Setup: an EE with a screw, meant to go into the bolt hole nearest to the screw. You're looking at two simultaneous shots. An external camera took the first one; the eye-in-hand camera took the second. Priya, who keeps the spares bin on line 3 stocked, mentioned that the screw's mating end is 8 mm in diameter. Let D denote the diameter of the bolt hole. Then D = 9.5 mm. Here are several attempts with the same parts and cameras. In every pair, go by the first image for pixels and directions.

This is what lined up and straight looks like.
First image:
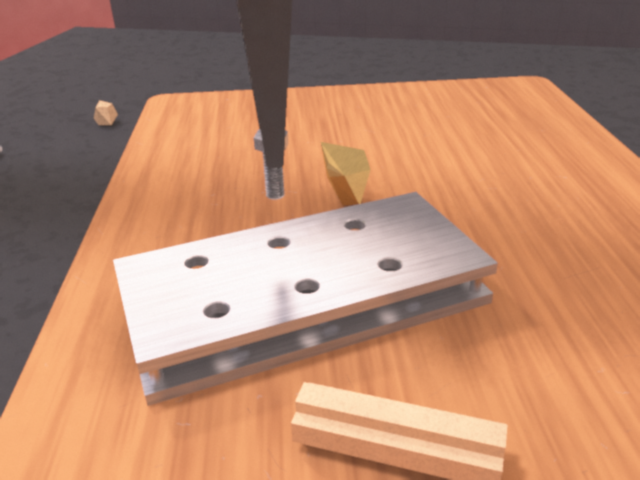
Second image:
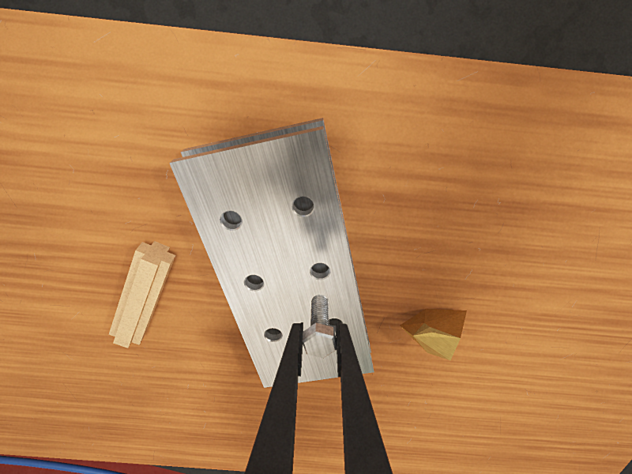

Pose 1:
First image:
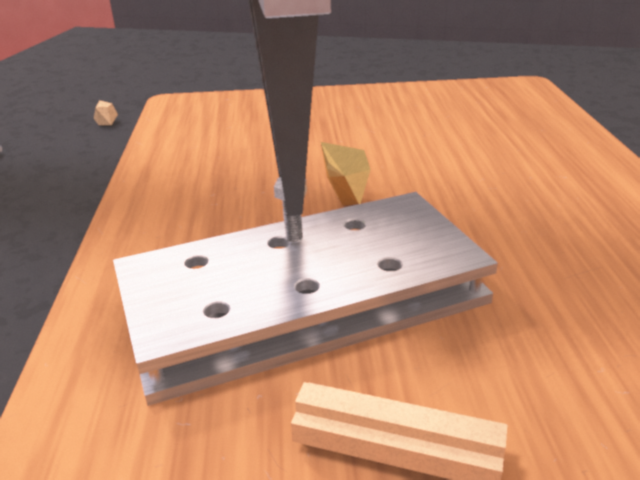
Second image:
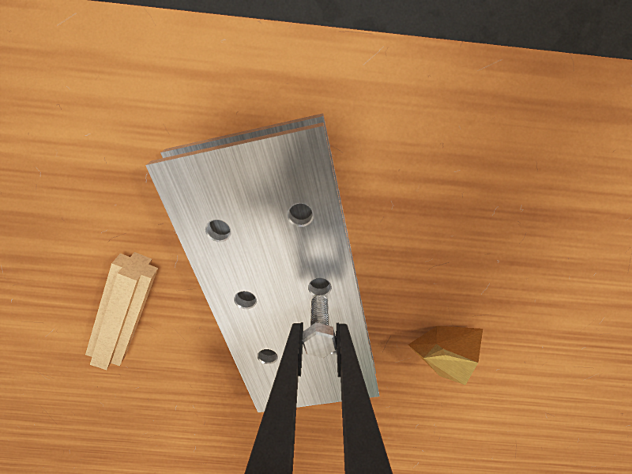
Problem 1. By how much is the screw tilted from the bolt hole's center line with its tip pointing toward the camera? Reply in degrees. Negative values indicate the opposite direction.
0

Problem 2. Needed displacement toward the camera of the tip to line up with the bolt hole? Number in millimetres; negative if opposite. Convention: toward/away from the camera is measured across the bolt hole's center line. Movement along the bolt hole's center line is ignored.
+1

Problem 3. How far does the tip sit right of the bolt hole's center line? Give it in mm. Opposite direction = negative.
+7

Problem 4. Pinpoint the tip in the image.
[294, 238]

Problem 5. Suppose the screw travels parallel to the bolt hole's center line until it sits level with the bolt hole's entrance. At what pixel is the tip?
[294, 240]

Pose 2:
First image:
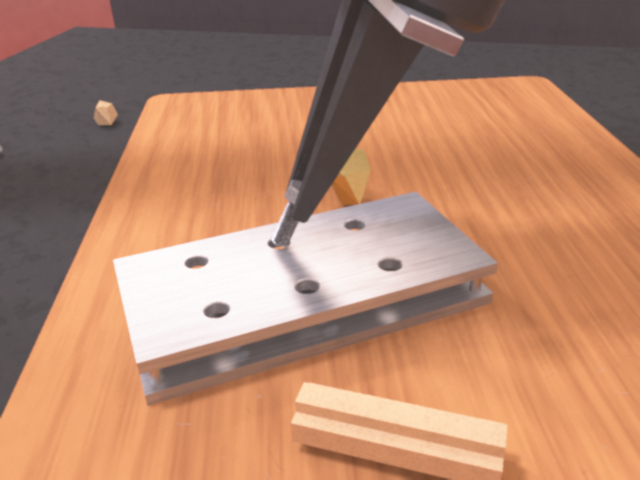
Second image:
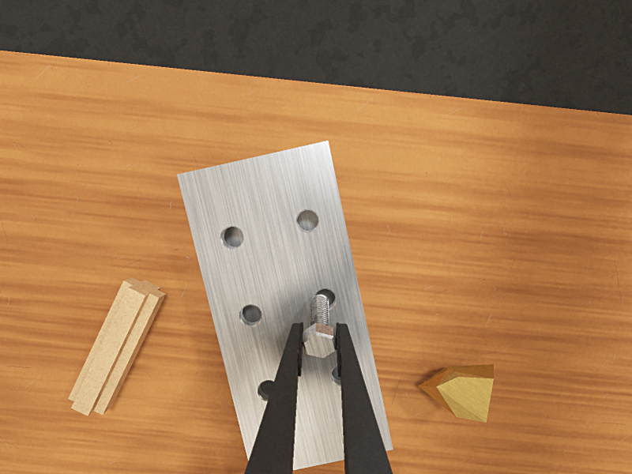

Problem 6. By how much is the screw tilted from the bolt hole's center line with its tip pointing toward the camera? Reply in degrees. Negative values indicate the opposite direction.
+1

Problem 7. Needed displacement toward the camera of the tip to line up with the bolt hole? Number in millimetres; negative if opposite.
-2

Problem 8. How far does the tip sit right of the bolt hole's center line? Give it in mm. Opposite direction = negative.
0

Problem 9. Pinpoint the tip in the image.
[279, 242]

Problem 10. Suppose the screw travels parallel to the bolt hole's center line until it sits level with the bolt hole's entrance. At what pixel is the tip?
[280, 245]

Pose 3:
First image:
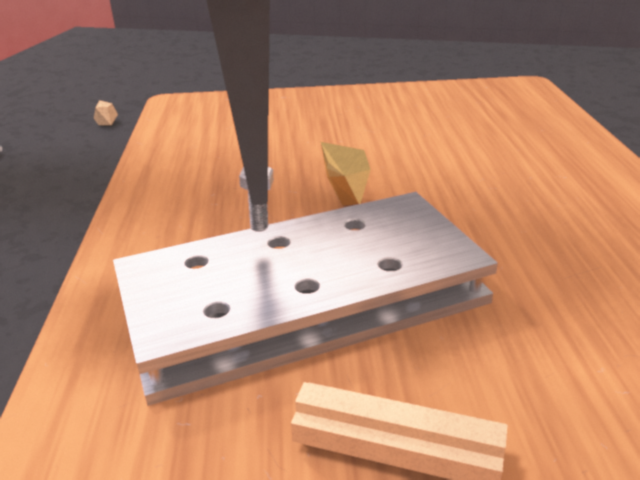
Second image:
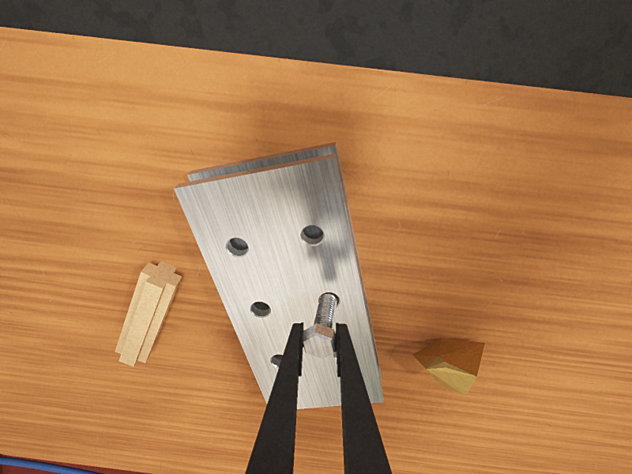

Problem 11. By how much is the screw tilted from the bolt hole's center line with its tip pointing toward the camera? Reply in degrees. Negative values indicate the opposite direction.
-5

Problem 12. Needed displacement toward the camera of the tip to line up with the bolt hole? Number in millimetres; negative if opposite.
-1

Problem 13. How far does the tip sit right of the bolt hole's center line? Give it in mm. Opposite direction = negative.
-8

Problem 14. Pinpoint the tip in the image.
[259, 227]

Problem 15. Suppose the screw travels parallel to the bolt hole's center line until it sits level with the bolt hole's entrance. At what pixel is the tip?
[261, 244]

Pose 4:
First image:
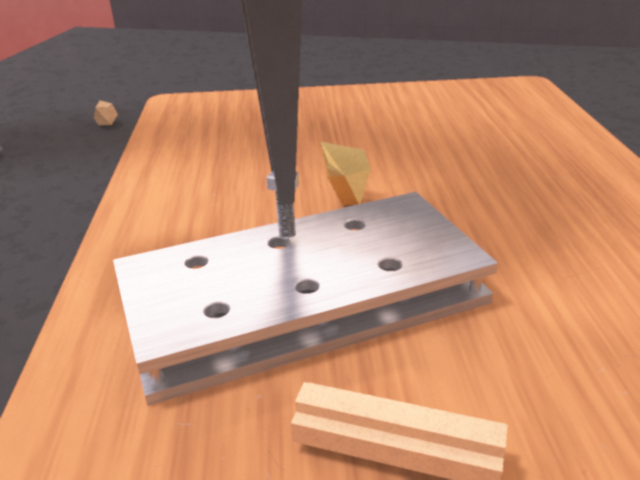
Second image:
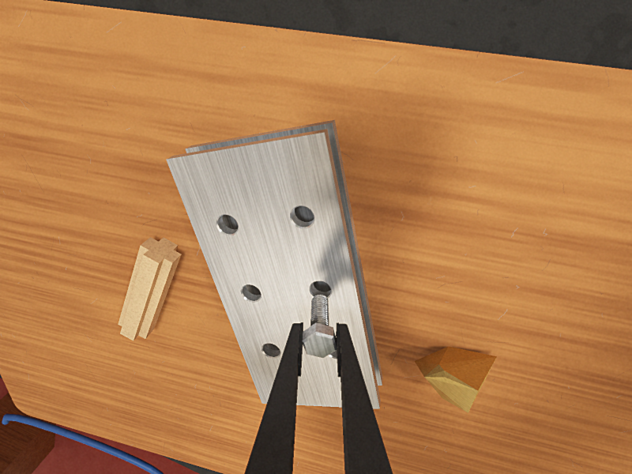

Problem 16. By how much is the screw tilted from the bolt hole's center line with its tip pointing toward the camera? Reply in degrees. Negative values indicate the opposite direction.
+12

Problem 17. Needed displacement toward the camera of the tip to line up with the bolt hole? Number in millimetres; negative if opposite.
+1

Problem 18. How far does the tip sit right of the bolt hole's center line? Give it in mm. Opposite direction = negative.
+4

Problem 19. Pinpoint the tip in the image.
[287, 235]

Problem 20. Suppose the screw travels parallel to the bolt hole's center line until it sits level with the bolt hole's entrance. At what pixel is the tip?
[287, 241]
